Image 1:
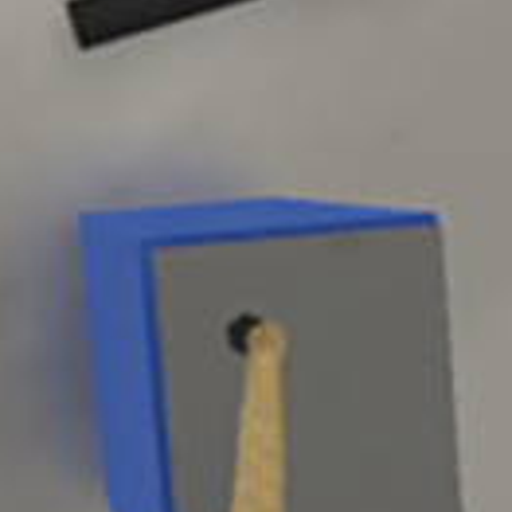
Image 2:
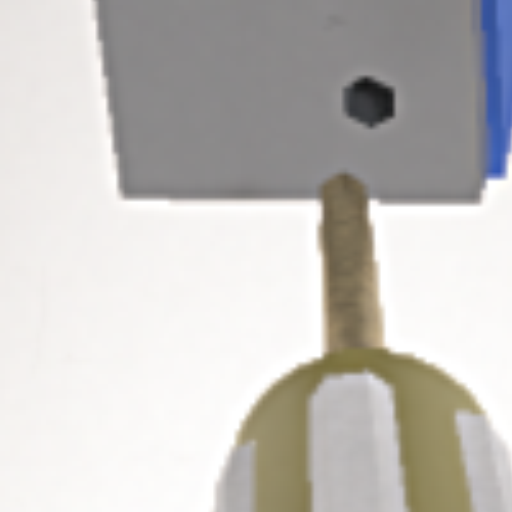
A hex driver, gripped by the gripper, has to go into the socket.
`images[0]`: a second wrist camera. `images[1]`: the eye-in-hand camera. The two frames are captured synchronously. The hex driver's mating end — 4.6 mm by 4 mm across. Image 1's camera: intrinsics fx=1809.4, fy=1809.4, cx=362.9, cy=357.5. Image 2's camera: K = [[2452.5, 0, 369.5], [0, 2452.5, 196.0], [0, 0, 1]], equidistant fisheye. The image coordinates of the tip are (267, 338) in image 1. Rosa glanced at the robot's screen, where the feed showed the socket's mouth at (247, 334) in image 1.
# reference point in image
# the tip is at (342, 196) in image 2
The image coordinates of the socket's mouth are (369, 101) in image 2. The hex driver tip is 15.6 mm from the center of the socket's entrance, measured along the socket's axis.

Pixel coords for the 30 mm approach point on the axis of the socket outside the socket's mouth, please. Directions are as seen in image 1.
(289, 360)
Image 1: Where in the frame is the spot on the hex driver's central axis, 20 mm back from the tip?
(264, 406)
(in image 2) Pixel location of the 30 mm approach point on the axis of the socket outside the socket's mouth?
(315, 273)
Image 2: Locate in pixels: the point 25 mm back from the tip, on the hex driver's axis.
(350, 284)
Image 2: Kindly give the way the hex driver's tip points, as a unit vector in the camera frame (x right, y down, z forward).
[-0.03, -0.27, 0.96]
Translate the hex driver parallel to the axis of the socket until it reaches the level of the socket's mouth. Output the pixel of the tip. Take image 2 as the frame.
(369, 111)
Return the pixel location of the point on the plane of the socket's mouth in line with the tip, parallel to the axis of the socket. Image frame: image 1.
(247, 326)
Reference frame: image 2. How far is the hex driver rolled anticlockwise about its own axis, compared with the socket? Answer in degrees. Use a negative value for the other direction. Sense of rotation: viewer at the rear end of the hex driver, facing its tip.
-3
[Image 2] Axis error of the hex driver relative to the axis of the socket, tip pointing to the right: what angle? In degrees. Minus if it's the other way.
-6
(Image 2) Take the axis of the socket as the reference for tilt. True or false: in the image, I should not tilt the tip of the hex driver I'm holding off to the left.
True
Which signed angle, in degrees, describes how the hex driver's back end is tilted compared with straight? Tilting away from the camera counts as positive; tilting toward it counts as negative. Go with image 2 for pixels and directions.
-17°
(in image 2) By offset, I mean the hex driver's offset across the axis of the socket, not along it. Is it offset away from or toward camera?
Away
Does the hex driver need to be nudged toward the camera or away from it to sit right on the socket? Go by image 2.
Toward it
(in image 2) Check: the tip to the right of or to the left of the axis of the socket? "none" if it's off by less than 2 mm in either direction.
none
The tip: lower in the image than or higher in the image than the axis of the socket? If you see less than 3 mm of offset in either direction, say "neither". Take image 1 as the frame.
neither
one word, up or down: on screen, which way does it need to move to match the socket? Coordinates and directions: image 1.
down
